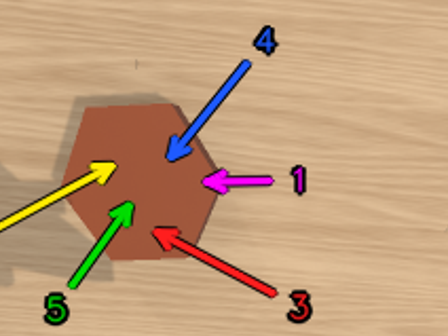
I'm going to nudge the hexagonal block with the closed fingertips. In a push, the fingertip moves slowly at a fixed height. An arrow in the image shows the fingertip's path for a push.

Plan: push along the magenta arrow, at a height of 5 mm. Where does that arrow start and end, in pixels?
From (269, 180) to (207, 181)

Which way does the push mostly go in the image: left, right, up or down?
left

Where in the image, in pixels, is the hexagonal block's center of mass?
(144, 185)

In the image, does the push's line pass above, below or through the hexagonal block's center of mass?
Through it

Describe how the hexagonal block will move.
It slides along with almost no turn.
